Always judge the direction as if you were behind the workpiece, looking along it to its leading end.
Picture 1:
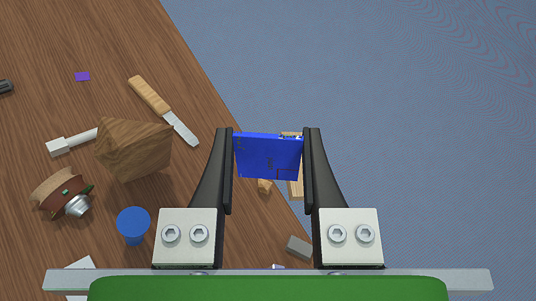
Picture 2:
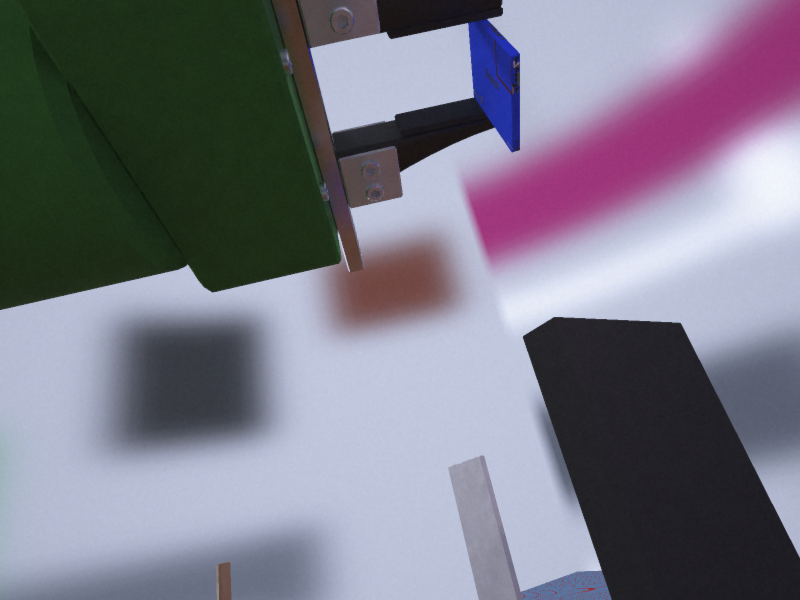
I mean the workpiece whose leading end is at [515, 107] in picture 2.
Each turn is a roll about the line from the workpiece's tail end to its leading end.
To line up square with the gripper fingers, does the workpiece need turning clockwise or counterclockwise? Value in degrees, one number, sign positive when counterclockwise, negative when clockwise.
5

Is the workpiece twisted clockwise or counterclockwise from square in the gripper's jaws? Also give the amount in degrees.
5° clockwise
